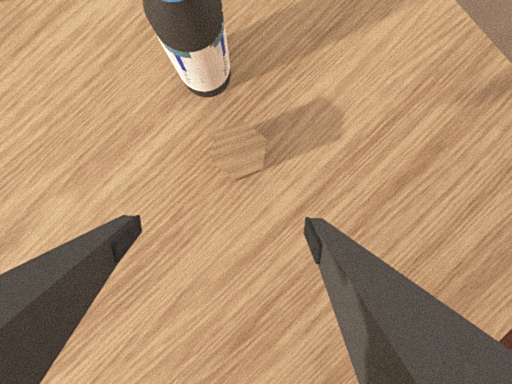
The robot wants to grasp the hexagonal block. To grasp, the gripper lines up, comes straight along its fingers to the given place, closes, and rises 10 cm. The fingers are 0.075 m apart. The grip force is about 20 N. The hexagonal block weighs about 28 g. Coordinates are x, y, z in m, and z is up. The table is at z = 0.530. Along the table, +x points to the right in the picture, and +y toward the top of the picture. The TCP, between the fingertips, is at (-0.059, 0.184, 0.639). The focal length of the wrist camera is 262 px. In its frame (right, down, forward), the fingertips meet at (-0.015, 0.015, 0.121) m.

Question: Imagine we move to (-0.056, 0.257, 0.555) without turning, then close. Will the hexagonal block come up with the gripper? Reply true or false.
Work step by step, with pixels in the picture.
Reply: Open fingertips: (188, 115) and (285, 118)
Their height above the table: 0.025 m
Way in: clear.
The fingers overlap it by 0.013 m from their tips.
They meet a corner or a slope.
That's too steep for friction to hold.
Answer: false

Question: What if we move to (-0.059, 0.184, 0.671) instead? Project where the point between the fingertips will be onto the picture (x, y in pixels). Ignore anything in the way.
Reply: (215, 236)

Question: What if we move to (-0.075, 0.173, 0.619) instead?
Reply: (197, 241)
